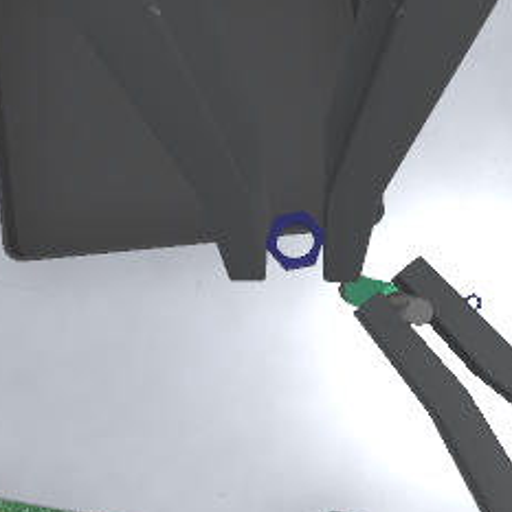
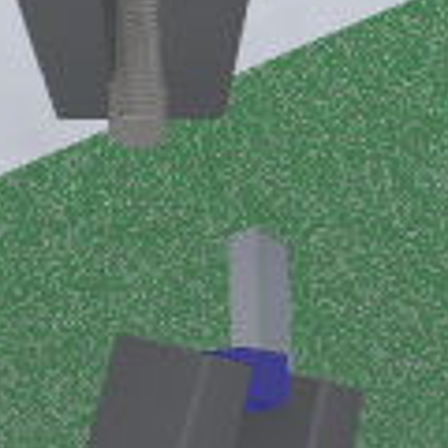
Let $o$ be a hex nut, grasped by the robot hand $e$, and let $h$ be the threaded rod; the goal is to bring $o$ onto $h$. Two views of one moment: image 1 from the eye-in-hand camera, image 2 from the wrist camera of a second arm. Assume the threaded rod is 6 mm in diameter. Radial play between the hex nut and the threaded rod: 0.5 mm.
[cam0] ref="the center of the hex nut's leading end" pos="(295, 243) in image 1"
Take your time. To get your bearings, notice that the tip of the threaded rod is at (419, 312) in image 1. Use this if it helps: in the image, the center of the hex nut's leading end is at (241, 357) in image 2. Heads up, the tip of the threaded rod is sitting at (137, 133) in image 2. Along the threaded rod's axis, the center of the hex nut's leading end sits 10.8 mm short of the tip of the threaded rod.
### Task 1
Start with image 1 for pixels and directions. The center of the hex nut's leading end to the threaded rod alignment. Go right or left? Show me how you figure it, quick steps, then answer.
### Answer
Leading end at (295, 243), threaded rod at (419, 312)
Gap along the axis ≈ 10.8 mm
Pushed straight on, it lands at (290, 243)
Its miss has a component of 129.5 px left
Scale that way ≈ 4.88 px/mm
Offset = 129.5 / 4.88 = 26.5 mm
Final answer: Right
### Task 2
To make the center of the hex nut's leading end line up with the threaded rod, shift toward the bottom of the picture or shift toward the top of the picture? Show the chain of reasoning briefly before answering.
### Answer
Leading end at (295, 243), threaded rod at (419, 312)
Gap along the axis ≈ 10.8 mm
Pushed straight on, it lands at (290, 243)
Its miss has a component of 69.5 px toward the top of the picture
Scale that way ≈ 4.92 px/mm
Offset = 69.5 / 4.92 = 14.1 mm
Final answer: Down
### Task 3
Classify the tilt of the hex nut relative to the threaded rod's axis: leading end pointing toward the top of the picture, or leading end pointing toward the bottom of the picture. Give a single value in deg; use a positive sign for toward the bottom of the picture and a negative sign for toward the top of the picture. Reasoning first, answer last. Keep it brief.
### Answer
Leading end at (295, 243)
10 mm back along its center line: (293, 233)
If it were straight, that would be at (301, 244)
The difference has a component of 10.4 px toward the top of the picture
At about 5.69 px/mm, that's 10.4 / 5.69 = 1.8 mm
Its tail end leans asin(1.8 / 10) = 10° that way, so its leading end points toward the bottom of the picture
Final answer: +10
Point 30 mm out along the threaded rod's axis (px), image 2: (129, 419)
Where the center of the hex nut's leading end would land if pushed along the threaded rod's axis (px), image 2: (239, 271)
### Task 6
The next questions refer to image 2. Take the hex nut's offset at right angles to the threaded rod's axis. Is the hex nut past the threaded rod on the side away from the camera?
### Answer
Yes
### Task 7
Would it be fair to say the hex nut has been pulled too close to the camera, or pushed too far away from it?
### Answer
pushed
